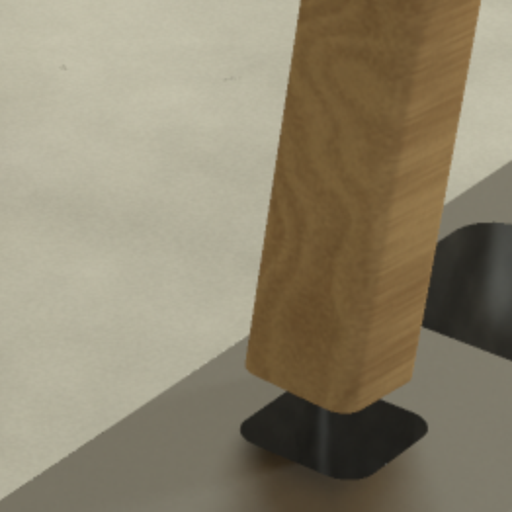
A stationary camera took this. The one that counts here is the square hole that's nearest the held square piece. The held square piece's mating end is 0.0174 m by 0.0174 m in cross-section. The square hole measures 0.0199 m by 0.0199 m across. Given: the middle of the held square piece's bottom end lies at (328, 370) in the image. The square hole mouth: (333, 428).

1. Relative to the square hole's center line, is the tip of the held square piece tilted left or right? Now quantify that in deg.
left, 5°
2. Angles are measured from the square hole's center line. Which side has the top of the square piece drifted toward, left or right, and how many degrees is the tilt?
Right, 5°
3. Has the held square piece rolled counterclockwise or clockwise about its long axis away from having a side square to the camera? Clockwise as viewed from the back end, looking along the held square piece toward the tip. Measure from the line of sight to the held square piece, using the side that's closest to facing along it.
clockwise
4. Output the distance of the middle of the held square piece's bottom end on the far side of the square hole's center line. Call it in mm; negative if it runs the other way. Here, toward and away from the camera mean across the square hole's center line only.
5
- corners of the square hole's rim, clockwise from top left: (226, 432), (313, 372), (441, 423), (355, 487)
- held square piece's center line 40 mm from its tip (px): (375, 91)
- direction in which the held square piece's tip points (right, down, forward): [-0.06, 0.88, 0.47]
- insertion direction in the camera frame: [0.03, 0.87, 0.50]
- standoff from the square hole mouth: 5 mm
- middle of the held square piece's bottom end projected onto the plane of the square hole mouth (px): (326, 405)
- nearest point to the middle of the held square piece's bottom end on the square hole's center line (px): (336, 393)
